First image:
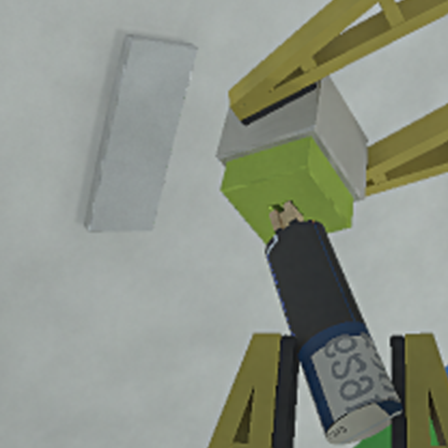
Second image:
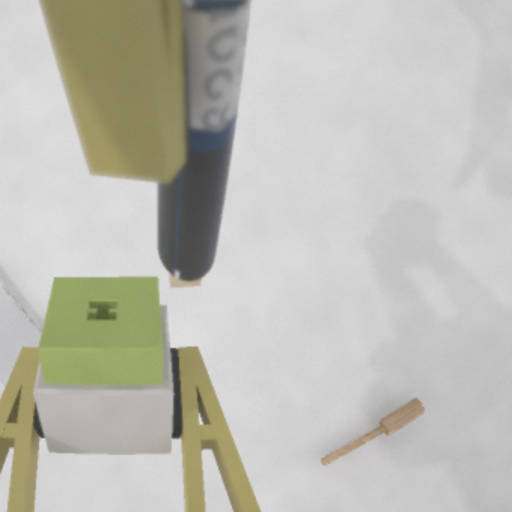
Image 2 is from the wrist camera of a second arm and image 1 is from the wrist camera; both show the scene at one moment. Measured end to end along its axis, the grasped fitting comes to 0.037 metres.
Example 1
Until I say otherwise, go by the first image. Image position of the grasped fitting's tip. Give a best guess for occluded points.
(285, 214)
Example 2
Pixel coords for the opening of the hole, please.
(286, 211)
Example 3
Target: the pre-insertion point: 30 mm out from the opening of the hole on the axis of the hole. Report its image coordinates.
(264, 368)
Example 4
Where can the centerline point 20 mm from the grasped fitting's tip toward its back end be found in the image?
(321, 313)
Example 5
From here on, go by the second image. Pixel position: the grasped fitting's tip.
(184, 274)
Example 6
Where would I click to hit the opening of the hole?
(102, 309)
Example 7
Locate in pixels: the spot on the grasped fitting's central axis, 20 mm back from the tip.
(193, 156)
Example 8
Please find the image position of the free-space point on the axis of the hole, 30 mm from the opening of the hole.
(88, 109)
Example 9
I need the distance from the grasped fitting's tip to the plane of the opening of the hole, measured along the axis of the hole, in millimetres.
11.5
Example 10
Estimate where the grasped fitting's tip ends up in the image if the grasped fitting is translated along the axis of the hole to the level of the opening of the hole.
(181, 342)
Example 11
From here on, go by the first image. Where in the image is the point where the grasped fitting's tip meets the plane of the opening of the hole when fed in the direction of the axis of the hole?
(293, 158)
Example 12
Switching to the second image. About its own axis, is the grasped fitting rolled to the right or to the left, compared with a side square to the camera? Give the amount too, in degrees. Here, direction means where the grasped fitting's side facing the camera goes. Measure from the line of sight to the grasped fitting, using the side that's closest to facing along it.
10° right
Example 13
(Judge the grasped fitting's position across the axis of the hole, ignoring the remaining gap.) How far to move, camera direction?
7.3 mm away from the camera.
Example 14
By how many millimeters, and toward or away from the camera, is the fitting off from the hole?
7.3 mm toward the camera.
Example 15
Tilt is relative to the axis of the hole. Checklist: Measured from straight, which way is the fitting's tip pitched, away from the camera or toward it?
The tip is pitched 22° away from the camera.
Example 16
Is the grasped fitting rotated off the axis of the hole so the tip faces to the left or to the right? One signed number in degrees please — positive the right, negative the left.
1
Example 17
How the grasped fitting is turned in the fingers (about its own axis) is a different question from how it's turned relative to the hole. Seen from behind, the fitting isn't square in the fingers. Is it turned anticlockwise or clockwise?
anticlockwise
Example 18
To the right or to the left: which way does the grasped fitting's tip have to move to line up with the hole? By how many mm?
10.7 mm left
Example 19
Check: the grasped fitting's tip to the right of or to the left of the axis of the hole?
Right
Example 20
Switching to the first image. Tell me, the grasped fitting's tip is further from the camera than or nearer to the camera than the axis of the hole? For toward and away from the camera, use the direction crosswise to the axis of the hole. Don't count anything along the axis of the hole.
Nearer
